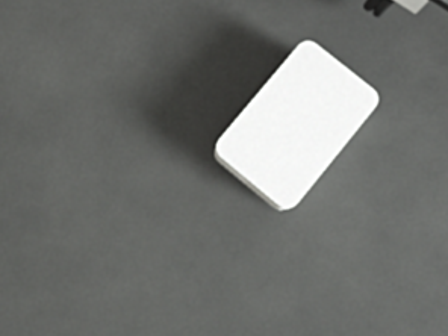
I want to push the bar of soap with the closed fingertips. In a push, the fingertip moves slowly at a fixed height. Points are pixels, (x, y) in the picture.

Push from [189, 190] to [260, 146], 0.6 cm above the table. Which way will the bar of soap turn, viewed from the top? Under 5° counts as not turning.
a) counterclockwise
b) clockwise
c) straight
c
